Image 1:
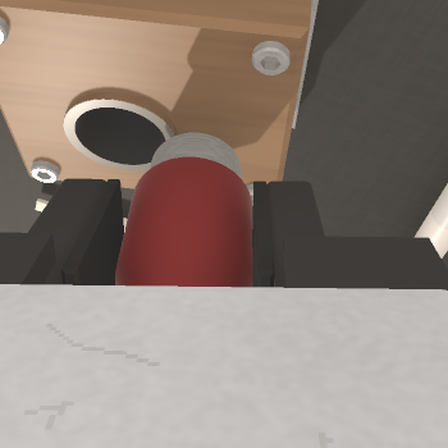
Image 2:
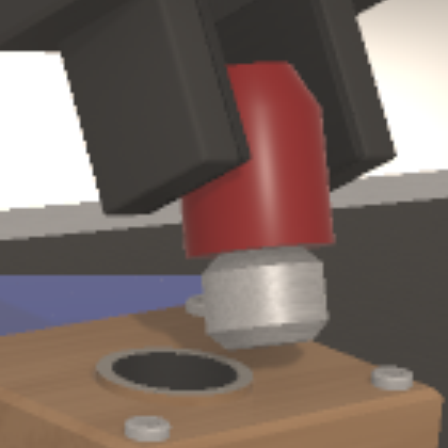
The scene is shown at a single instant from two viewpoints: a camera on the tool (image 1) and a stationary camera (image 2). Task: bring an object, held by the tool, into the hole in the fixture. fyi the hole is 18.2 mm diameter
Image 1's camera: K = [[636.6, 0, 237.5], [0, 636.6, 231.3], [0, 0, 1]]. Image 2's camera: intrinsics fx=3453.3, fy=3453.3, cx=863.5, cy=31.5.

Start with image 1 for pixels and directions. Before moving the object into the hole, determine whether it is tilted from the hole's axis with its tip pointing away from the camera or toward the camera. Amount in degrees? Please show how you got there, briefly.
If it were straight, the object would be seen about 55° from end-on
It's seen about 34° from end-on
Its back end leans 55 - 34 = 21° toward the camera, so its tip points away from the camera
So: Away, 21°
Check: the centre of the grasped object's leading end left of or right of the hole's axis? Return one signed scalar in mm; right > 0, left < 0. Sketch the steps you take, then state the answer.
Tip at (197, 164), hole at (120, 137)
Gap along the axis ≈ 2.4 mm
Pushed straight in, it lands at (198, 154)
Its miss has a component of 79.7 px right
Scale that way ≈ 5.07 px/mm
Offset = 79.7 / 5.07 = 15.7 mm
So: +15.7
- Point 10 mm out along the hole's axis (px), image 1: (110, 179)
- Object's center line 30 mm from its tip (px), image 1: (186, 267)
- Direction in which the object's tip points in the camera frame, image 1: [0.01, -0.64, 0.77]
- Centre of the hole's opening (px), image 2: (175, 371)
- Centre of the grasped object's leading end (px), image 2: (269, 345)
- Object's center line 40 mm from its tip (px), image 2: (243, 77)
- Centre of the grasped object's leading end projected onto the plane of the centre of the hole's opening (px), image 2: (267, 360)
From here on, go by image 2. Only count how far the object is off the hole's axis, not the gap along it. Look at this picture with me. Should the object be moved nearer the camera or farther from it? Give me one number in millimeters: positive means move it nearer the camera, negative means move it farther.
+8.6 mm
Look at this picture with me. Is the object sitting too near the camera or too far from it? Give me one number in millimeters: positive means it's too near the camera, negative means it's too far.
-8.6 mm
